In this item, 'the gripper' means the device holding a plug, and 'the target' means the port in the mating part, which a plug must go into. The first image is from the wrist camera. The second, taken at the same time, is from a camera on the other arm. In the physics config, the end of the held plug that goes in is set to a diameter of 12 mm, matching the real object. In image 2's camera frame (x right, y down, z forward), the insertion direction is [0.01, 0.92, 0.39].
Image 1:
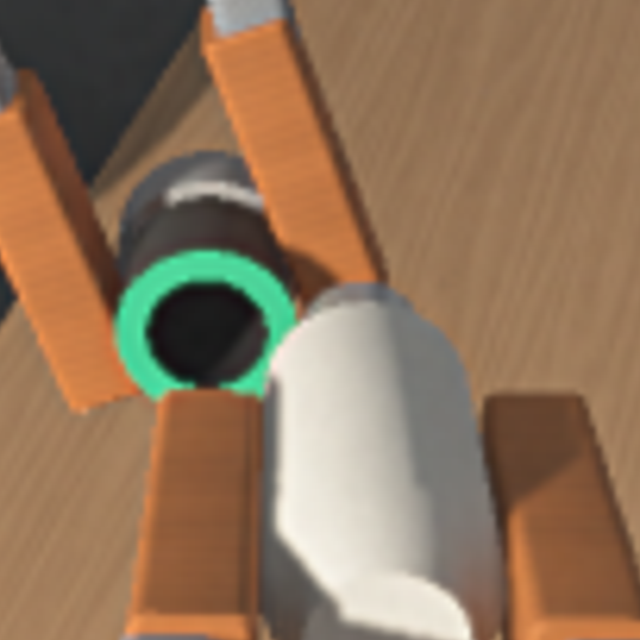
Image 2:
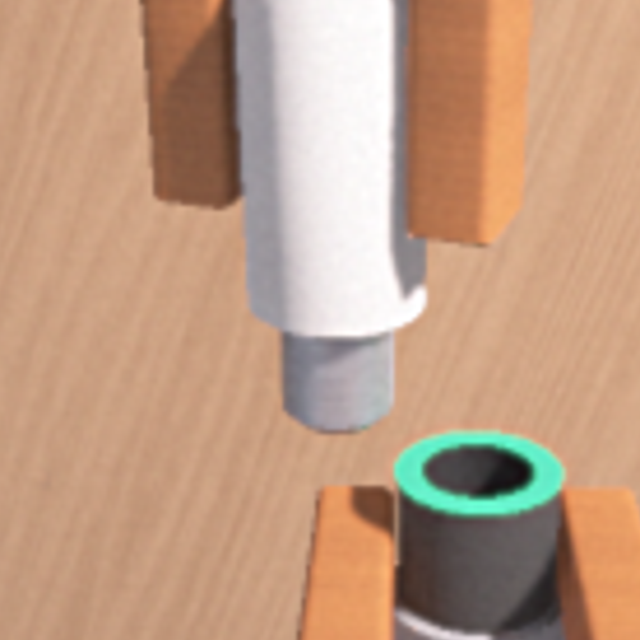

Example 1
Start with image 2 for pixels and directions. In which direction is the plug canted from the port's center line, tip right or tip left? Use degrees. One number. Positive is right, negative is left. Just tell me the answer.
-1
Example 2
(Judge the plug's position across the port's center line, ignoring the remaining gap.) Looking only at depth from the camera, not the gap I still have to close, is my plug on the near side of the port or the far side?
It's on the far side.
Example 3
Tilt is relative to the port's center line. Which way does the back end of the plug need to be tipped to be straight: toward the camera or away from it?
The back end needs to be tipped away from the camera.
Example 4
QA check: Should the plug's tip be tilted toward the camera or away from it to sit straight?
The tip should be tilted 3° toward the camera.
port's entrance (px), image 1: x=206, y=333
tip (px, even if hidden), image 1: x=360, y=330
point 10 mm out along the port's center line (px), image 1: x=205, y=382
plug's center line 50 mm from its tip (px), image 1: x=385, y=620
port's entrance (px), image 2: x=478, y=470
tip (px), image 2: x=337, y=416
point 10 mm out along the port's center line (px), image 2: x=480, y=386
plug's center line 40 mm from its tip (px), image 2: x=333, y=51
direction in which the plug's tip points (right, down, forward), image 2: [0.00, 0.90, 0.43]
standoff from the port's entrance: 5.4 mm
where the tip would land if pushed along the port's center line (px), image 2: x=338, y=460
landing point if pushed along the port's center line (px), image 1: x=357, y=305
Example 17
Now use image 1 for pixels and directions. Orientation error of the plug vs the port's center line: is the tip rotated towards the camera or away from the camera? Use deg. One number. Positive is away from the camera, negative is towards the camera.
2
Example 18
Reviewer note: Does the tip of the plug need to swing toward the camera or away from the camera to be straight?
The tip needs to swing 2° toward the camera.
